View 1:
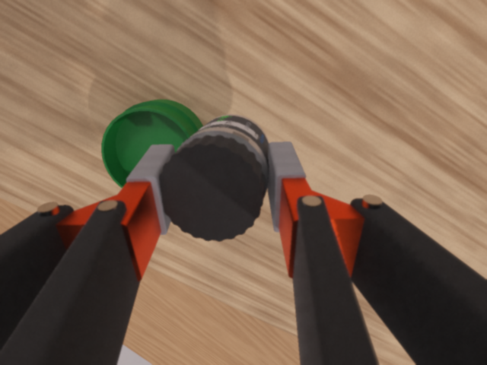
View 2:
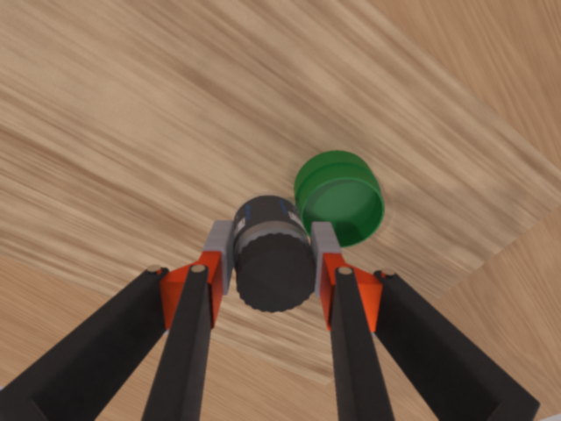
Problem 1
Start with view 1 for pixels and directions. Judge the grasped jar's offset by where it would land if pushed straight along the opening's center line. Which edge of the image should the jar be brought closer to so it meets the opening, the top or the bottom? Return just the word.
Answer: bottom

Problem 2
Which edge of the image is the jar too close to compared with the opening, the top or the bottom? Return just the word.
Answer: top

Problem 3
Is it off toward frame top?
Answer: Yes

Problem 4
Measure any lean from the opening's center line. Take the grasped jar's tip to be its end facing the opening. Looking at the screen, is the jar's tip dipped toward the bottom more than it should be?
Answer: No

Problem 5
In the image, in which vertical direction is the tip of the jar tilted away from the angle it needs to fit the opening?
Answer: Up

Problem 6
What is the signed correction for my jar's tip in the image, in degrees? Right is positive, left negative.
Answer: -7°

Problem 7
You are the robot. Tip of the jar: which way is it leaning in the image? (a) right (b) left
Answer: a

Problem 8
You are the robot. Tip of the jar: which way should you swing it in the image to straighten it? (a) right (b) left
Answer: b

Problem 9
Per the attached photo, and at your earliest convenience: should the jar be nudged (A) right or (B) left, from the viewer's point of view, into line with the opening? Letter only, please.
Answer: B

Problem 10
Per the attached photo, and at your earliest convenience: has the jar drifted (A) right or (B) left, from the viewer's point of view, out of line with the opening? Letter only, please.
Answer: A
